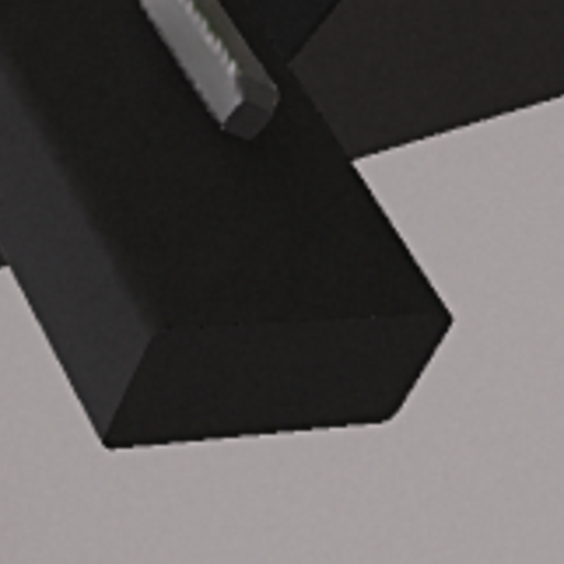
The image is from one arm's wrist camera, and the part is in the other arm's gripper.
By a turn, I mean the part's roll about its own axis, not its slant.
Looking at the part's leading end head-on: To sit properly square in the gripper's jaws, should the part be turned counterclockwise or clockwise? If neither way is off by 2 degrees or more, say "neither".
clockwise
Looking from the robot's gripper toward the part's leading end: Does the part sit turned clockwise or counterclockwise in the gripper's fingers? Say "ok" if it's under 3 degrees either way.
clockwise
